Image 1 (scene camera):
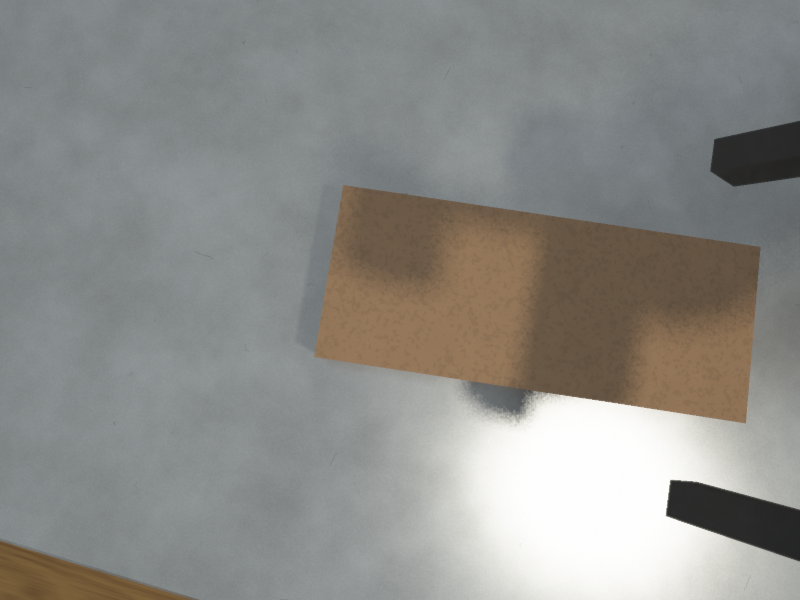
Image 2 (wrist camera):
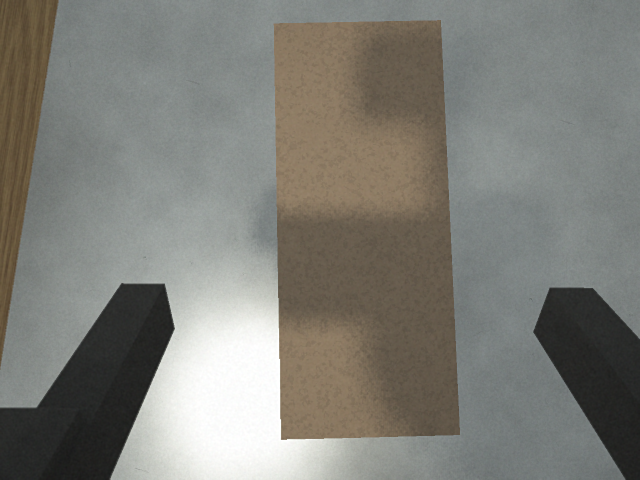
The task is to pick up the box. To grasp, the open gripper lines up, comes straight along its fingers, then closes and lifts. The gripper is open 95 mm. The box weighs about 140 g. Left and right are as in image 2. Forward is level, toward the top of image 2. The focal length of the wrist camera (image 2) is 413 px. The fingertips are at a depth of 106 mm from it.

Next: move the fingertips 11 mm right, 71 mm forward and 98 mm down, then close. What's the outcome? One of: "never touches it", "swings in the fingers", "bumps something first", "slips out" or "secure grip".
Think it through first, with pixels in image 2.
Open fingertips: [263, 147] and [452, 149]
Their height above the table: 23 mm
Way in: clear.
The fingers overlap it by 18 mm from their tips.
Width at the pads: 81 mm
Once gripped, the pads press on it head-on.
Weight: about 140 g
Center of mass: [360, 225]
The pads can hold that.
Answer: secure grip

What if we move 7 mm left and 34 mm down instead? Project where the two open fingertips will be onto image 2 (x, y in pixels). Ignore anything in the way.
[185, 297] and [466, 300]

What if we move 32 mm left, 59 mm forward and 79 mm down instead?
[165, 160] and [373, 163]
